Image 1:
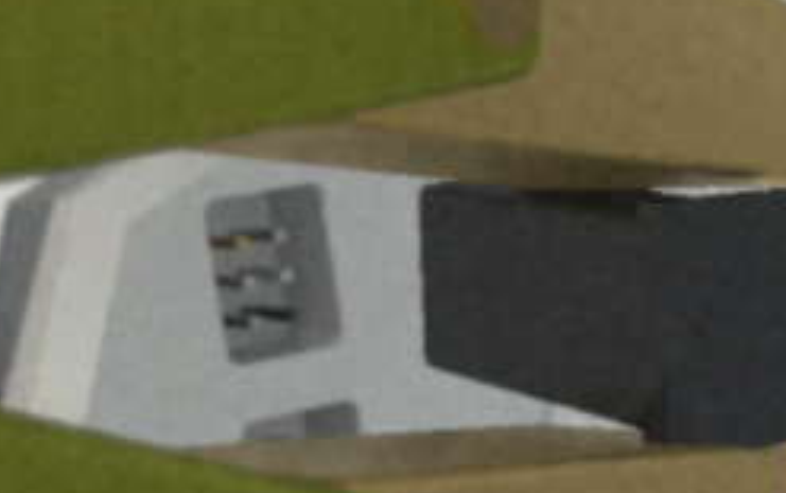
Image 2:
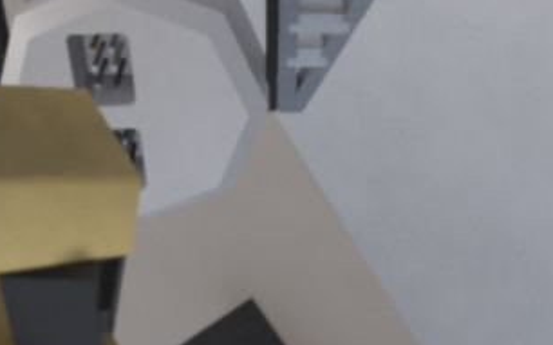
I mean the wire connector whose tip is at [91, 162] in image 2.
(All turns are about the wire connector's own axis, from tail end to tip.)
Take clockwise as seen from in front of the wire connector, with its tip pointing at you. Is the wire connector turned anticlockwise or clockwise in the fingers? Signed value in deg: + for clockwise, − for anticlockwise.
7
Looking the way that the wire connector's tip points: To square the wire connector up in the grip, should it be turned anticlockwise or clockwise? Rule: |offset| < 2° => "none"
Clockwise
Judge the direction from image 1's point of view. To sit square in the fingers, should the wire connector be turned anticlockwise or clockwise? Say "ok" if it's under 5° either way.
Clockwise
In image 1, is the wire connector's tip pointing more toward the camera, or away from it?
Away
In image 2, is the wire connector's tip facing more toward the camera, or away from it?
Away
